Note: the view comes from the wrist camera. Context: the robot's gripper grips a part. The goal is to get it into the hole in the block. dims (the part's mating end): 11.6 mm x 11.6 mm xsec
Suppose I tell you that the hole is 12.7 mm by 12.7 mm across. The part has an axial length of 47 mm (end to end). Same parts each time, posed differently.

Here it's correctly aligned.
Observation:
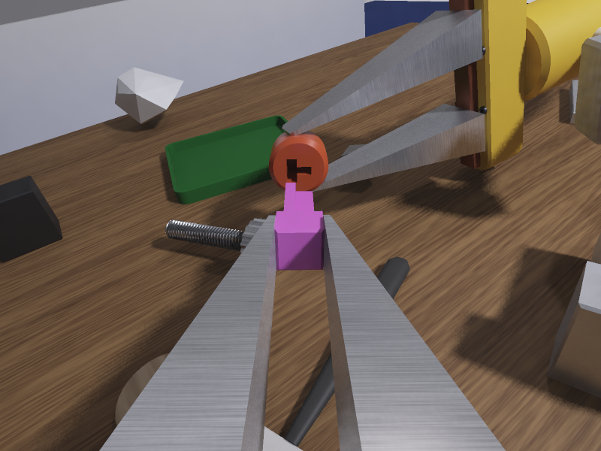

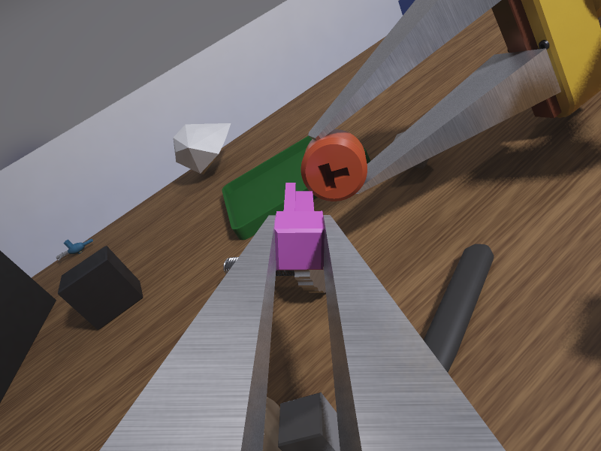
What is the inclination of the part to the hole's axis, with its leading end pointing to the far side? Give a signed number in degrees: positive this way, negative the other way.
-1
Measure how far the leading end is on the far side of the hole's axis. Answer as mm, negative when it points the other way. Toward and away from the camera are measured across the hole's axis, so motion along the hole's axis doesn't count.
8
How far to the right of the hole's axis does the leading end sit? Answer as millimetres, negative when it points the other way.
-14
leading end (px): (299,194)
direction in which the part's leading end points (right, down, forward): [-0.01, -0.47, 0.88]

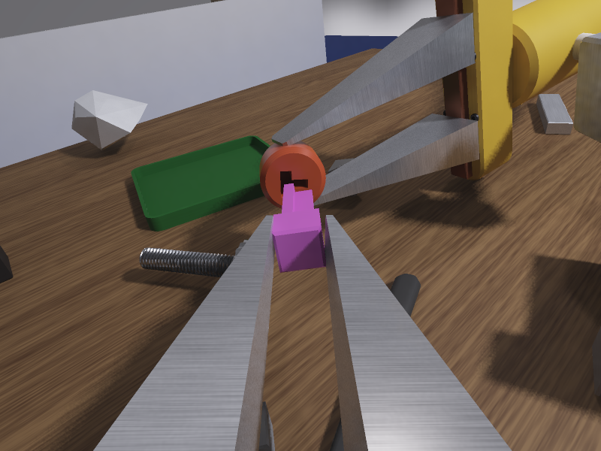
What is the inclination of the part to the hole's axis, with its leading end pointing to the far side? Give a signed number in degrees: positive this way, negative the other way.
-2
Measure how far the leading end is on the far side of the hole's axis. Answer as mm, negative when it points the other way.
2
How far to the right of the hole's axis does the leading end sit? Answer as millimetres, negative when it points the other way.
1
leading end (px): (299,194)
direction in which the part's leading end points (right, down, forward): [-0.01, -0.47, 0.88]

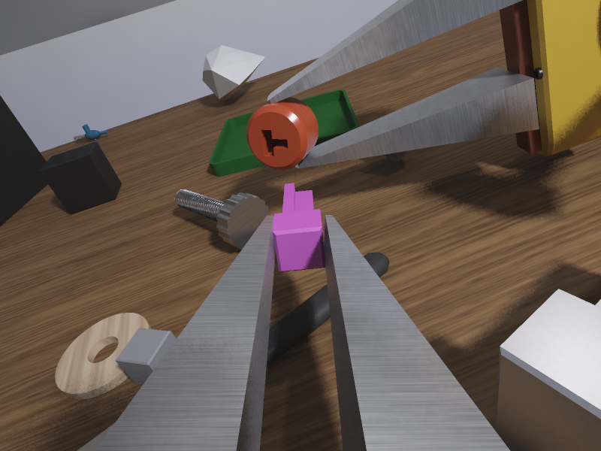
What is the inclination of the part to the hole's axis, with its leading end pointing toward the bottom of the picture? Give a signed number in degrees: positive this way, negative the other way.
3
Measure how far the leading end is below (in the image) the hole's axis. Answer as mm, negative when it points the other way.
17
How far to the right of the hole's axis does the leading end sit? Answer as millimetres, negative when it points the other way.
17
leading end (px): (299,194)
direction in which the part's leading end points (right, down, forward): [-0.01, -0.47, 0.88]

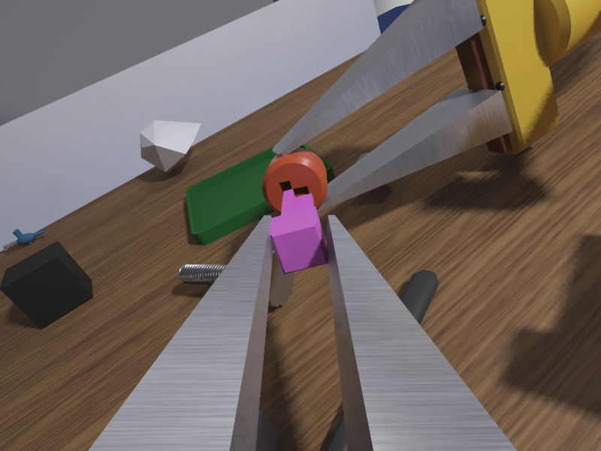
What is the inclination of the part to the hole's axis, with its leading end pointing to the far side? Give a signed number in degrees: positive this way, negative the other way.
1
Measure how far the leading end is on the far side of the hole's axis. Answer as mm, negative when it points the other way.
-1
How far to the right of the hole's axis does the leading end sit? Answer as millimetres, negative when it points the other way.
3
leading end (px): (300,199)
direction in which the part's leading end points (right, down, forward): [0.00, -0.41, 0.91]

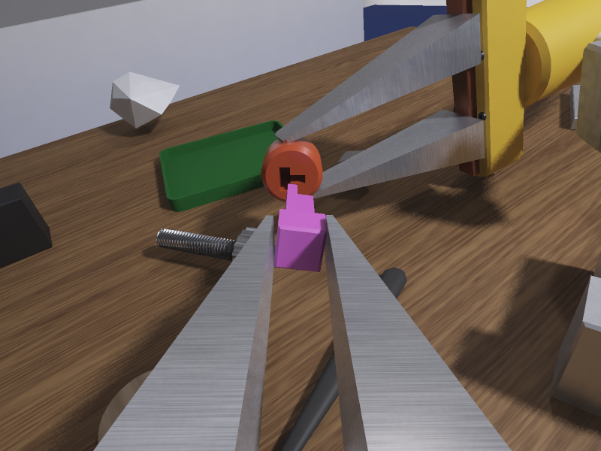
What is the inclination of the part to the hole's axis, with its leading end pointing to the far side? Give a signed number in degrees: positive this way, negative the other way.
2
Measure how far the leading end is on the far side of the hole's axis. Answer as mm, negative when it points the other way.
0
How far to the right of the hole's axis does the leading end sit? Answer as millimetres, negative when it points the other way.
3
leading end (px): (299,197)
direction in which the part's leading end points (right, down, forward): [0.00, -0.44, 0.90]

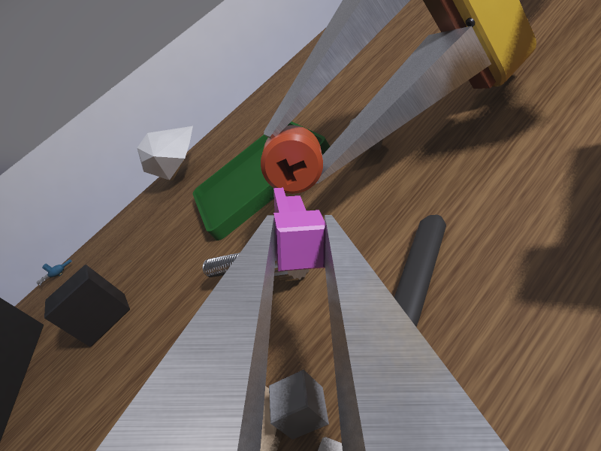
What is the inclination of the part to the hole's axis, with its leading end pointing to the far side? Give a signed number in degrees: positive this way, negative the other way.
4
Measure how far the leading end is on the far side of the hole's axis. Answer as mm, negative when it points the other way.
6
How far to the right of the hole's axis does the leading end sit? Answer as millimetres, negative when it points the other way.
-2
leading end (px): (287,199)
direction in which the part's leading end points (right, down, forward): [-0.14, -0.41, 0.90]

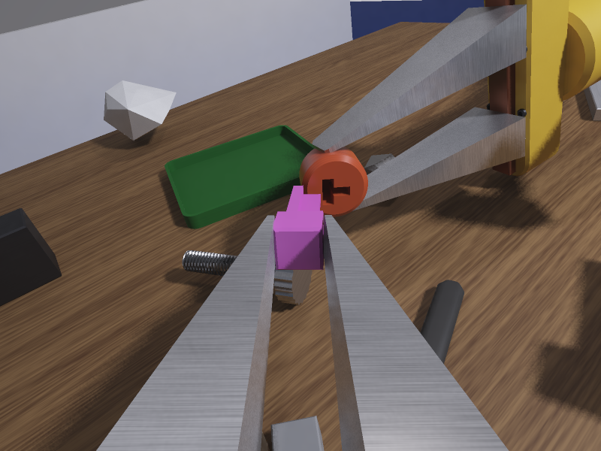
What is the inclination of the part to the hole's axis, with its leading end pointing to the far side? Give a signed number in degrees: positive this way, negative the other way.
4
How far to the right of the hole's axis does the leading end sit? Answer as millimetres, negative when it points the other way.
-13
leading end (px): (307,197)
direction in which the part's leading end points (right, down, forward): [0.08, -0.44, 0.90]
